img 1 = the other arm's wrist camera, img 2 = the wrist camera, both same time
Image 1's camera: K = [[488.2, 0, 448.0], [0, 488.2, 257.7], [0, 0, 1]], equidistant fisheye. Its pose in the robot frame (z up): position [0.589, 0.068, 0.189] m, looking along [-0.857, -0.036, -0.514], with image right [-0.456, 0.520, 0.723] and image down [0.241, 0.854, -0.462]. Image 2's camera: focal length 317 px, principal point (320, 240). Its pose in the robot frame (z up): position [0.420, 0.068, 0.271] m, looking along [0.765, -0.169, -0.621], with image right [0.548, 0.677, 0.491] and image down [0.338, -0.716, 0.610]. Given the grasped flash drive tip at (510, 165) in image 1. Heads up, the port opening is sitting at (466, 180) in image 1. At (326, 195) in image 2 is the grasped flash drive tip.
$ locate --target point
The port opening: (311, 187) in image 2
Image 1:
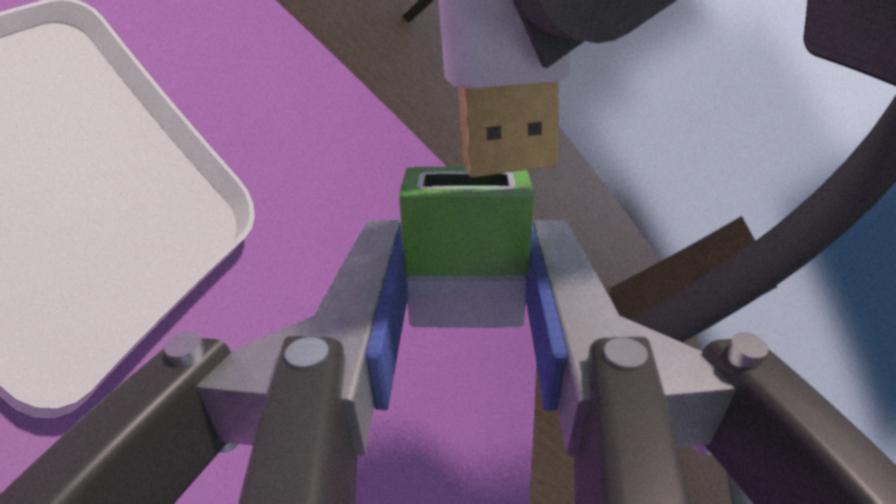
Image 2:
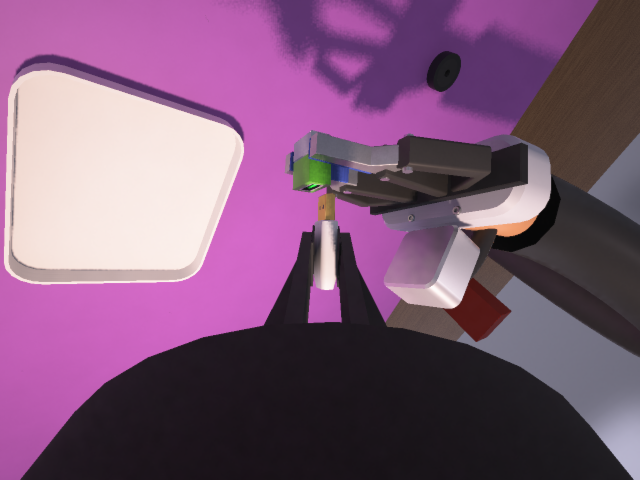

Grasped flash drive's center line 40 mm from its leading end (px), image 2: (324, 281)
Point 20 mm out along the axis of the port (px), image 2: (309, 229)

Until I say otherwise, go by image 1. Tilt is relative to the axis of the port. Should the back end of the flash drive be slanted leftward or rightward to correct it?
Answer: It should be slanted rightward.

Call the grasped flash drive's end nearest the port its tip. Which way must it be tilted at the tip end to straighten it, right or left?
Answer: left
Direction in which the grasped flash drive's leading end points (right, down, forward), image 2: [0.02, -1.00, 0.02]
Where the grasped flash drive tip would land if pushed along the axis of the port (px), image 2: (326, 186)
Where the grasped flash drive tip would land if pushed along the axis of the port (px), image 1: (509, 194)
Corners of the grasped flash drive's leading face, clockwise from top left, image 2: (318, 197), (326, 193), (335, 193), (327, 197)

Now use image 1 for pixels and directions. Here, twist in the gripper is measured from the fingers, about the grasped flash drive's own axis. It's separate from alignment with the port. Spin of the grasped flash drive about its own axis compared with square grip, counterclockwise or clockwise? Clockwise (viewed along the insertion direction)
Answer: Clockwise

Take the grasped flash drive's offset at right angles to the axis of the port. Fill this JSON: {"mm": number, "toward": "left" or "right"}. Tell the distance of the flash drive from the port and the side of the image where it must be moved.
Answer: {"mm": 6, "toward": "left"}

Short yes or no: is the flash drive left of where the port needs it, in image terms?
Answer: No
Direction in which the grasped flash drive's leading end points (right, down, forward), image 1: [0.07, 0.83, 0.55]
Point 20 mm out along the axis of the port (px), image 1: (465, 42)

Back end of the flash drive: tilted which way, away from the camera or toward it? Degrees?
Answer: Toward the camera, 2°

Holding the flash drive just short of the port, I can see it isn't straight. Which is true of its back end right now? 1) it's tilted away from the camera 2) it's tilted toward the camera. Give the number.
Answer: 2

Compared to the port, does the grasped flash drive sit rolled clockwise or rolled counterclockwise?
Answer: Counterclockwise

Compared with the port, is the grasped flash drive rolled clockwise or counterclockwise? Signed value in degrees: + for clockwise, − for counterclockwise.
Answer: -12
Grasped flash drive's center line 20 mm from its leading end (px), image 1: (505, 14)
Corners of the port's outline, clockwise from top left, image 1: (425, 174), (507, 173), (510, 186), (422, 187)

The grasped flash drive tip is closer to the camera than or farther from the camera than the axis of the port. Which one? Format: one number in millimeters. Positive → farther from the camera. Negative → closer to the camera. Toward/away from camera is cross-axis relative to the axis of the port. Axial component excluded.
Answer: -5

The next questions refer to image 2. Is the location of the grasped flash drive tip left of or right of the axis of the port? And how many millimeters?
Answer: Right, 7 mm

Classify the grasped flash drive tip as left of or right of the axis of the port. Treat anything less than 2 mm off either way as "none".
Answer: Right

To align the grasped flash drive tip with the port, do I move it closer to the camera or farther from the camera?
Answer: Farther

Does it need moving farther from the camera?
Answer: Yes.
